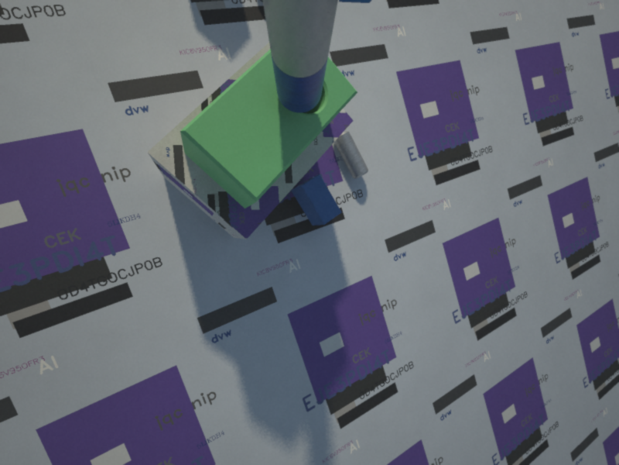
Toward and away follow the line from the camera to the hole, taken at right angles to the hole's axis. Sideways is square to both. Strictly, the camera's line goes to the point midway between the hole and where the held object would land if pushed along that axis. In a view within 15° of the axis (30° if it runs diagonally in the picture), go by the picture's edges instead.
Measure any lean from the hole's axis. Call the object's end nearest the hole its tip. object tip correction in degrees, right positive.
-14

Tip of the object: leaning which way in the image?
Right

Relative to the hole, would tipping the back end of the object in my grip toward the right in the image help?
Yes

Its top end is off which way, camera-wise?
Toward the camera.

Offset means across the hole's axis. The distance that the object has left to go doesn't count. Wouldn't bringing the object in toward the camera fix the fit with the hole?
No

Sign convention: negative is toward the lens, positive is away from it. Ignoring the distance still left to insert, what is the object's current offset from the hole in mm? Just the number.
-4.7

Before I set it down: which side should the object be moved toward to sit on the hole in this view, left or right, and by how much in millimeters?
Right, 2.2 millimeters

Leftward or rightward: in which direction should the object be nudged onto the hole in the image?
Rightward

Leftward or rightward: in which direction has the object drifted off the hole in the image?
Leftward
